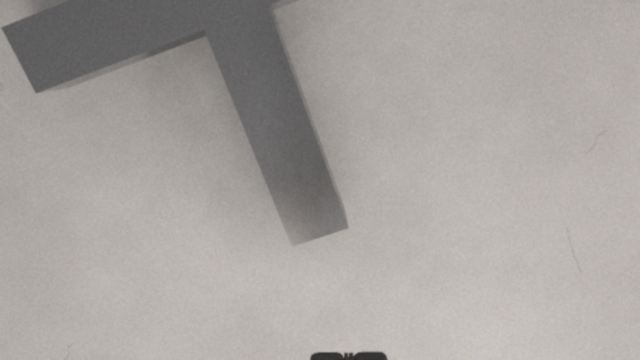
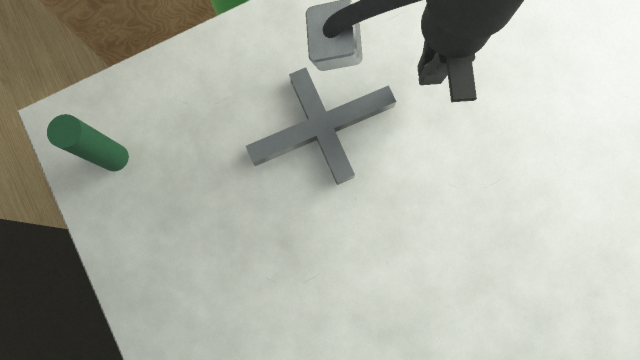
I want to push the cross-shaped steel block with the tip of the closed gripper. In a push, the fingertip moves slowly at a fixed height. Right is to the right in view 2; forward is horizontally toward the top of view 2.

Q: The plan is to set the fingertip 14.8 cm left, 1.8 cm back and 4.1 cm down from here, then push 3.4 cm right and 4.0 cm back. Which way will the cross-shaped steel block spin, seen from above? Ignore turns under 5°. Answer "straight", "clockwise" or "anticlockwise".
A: anticlockwise
